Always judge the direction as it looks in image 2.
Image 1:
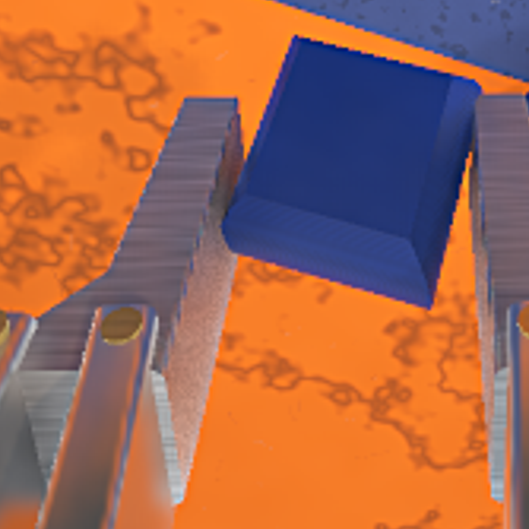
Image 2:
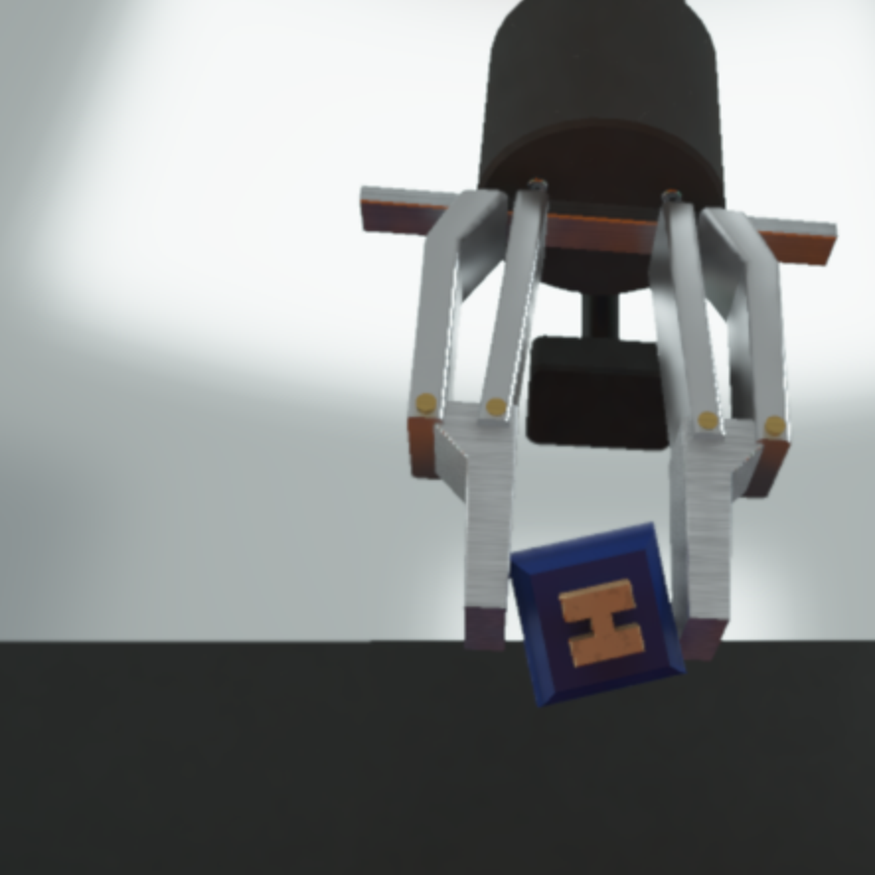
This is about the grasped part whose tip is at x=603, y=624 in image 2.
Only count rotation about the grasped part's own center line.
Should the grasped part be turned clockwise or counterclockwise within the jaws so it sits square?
clockwise
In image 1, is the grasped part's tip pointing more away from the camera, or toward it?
away
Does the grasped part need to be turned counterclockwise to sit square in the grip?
no
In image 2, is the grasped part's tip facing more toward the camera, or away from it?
toward
